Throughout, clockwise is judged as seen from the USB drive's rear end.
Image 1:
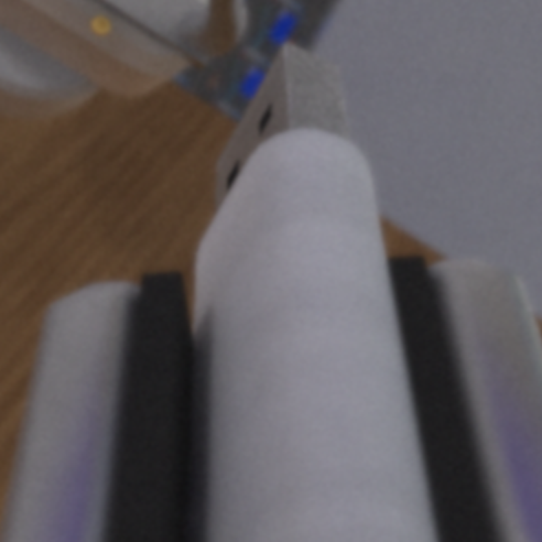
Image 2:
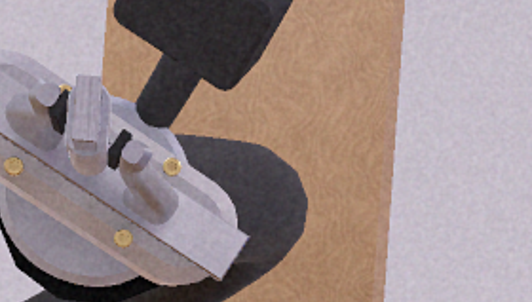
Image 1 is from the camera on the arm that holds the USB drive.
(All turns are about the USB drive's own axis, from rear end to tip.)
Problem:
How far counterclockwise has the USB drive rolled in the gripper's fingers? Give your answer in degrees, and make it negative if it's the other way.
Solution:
-29
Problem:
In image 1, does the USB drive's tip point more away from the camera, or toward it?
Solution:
away
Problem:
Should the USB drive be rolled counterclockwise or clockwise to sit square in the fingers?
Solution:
counterclockwise
